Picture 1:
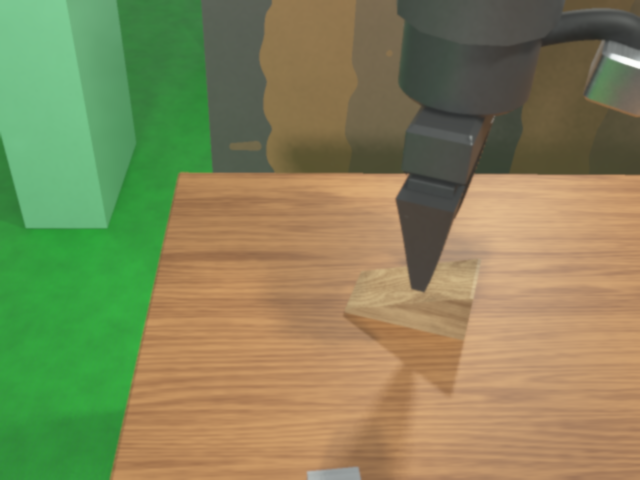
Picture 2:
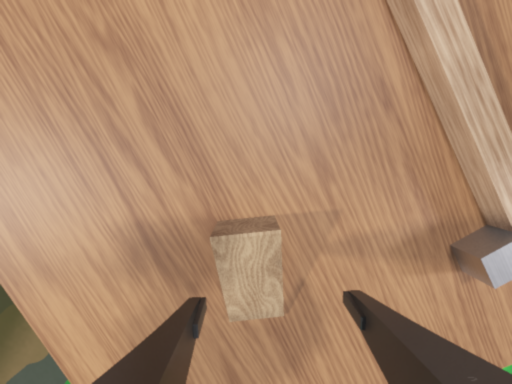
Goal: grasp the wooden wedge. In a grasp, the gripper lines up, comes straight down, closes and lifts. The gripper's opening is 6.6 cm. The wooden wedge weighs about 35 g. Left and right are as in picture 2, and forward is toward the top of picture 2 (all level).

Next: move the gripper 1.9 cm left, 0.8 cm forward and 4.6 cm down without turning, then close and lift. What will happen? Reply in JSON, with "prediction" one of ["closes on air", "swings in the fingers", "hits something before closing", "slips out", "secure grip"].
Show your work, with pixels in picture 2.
Open fingertips: [189, 250] and [288, 246]
Their height above the table: 1.1 cm
Way in: clear.
The fingers overlap it by 1.8 cm from their tips.
Width at the pads: 4.0 cm
Once gripped, the pads press on it about 5° from head-on.
Weight: about 35 g
Center of mass: [250, 262], 1.0 cm horizontally from the middle of where it's gripped
The pads can hold that.
Answer: {"prediction": "secure grip"}
